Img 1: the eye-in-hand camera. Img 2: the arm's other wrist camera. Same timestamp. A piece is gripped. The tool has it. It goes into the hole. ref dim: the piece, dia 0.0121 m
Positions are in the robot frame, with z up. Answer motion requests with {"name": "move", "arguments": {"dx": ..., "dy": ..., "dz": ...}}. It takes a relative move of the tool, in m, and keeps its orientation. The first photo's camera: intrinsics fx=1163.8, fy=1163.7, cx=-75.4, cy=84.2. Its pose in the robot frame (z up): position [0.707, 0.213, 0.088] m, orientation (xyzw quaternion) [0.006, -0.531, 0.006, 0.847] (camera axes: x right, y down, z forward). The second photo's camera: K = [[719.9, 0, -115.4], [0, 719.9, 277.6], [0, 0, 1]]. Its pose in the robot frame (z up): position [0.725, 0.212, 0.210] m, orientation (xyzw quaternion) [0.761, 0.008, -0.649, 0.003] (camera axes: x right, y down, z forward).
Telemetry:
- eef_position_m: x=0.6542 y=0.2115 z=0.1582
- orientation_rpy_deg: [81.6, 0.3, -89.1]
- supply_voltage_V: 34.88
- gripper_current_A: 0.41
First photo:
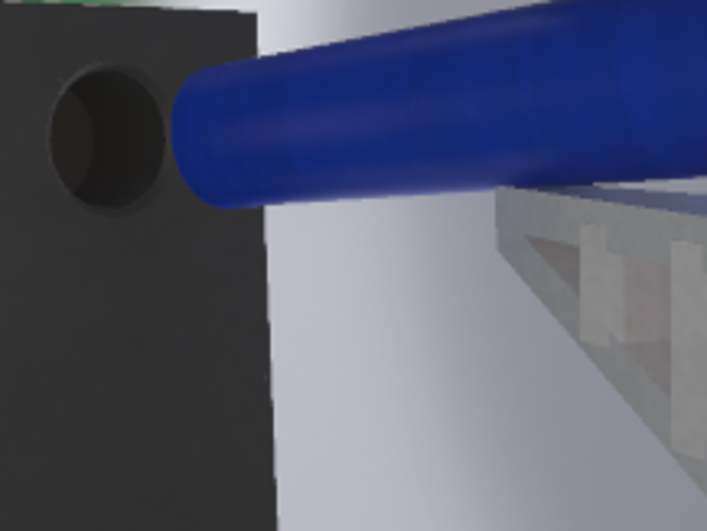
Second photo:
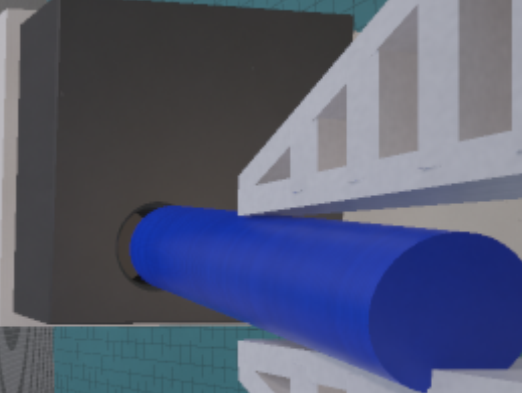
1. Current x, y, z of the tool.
x=0.6542 y=0.2115 z=0.1582
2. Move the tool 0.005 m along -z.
{"name": "move", "arguments": {"dx": 0.0000, "dy": 0.0000, "dz": -0.0050}}
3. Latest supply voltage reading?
34.88 V
